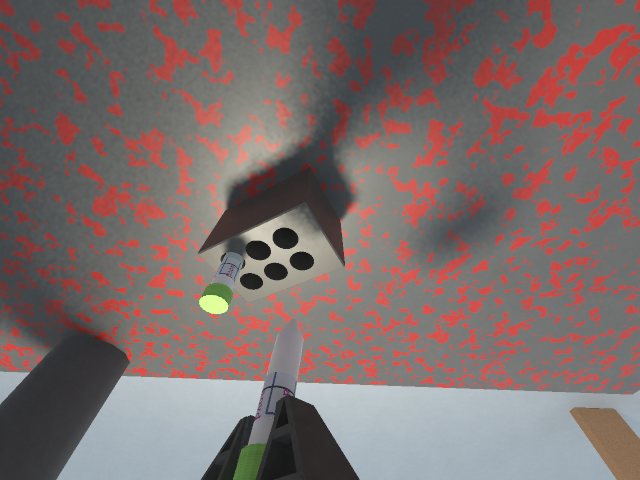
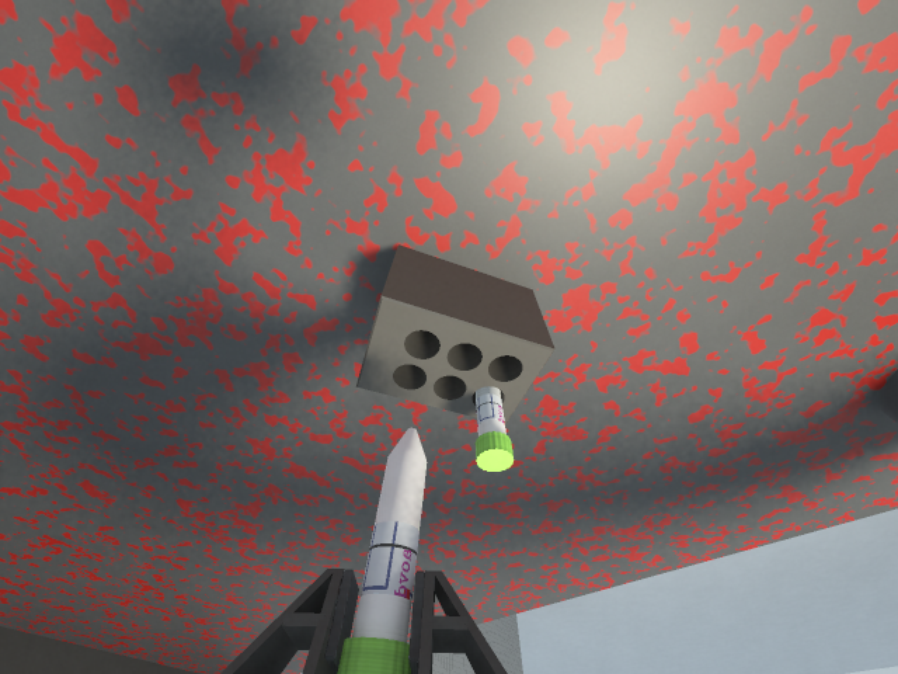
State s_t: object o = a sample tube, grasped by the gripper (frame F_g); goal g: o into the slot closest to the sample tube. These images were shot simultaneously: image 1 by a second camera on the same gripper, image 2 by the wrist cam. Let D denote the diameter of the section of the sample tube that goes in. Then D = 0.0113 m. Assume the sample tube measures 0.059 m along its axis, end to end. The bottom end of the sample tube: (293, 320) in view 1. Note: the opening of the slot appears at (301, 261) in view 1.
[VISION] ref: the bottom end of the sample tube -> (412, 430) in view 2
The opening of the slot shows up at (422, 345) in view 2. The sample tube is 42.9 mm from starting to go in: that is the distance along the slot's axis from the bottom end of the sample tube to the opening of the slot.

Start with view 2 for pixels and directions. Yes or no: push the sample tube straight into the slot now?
No. Tilt the sample tube's back end 7° closer to the camera, pivoting on its tip. Then slide it straight in.
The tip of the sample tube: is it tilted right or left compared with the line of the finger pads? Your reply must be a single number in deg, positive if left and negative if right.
-2
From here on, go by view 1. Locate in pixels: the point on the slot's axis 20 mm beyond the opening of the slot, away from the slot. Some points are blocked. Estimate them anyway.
(299, 285)
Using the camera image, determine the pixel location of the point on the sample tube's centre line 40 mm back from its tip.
(274, 415)
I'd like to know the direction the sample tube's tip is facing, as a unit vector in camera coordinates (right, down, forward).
[0.07, -0.48, 0.88]
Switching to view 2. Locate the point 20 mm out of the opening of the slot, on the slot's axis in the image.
(418, 378)
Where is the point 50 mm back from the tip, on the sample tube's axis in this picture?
(379, 640)
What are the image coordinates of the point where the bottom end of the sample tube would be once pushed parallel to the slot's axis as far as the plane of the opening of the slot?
(422, 346)
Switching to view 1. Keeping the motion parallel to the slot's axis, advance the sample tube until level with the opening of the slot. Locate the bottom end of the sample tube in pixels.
(300, 260)
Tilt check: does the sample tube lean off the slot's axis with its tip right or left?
right
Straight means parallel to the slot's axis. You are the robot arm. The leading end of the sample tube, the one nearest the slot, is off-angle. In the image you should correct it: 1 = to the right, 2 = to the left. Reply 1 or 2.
2
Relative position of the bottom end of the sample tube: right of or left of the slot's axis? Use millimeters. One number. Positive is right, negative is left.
-0.7
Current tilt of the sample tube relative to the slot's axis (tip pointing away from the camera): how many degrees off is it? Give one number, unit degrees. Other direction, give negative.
6
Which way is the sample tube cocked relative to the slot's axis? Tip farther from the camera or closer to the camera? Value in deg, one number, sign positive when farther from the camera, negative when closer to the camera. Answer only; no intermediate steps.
6
